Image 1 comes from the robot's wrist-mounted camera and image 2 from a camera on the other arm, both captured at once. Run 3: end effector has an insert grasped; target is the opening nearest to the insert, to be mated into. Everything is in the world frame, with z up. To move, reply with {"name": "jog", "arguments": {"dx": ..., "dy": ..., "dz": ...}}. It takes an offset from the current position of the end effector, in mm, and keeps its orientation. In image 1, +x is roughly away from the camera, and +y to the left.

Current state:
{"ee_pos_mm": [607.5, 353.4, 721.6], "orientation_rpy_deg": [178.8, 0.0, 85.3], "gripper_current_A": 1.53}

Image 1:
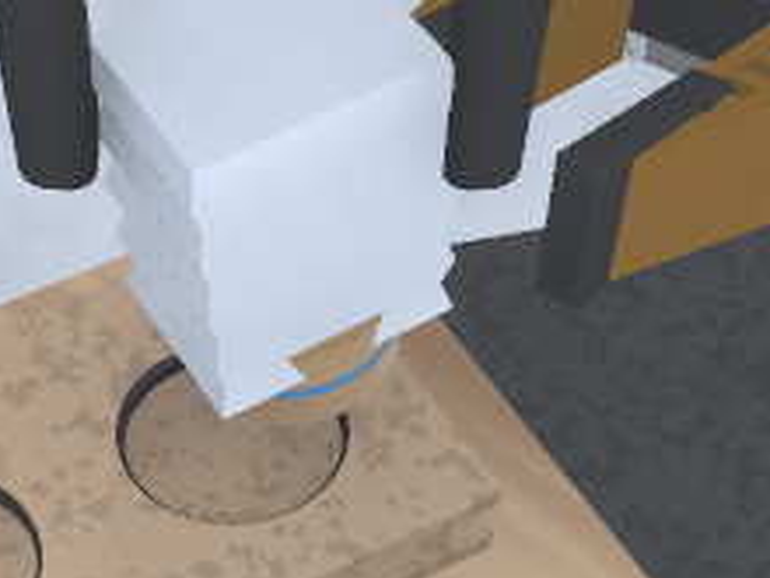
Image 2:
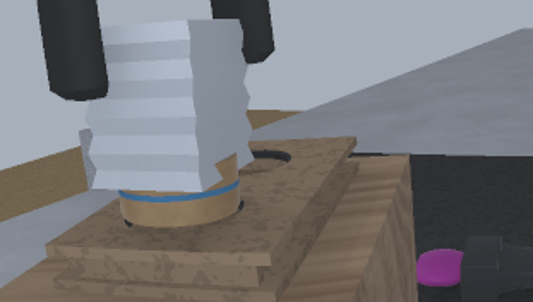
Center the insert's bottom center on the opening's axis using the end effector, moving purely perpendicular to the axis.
{"name": "jog", "arguments": {"dx": -7.8, "dy": 7.0, "dz": 0.0}}
